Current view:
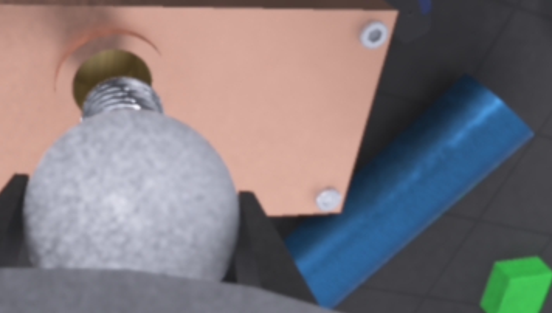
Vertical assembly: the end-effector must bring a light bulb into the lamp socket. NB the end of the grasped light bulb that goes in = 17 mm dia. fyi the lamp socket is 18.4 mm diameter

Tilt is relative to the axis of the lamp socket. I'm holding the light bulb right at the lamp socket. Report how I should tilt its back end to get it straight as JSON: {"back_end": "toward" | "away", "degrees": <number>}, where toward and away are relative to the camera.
{"back_end": "away", "degrees": 7}
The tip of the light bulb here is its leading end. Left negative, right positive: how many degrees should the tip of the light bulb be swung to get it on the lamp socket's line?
-6°
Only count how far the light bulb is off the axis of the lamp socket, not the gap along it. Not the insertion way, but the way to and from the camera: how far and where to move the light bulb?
2.5 mm farther from the camera
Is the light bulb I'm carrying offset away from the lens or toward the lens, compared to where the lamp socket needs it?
It's offset toward the lens.
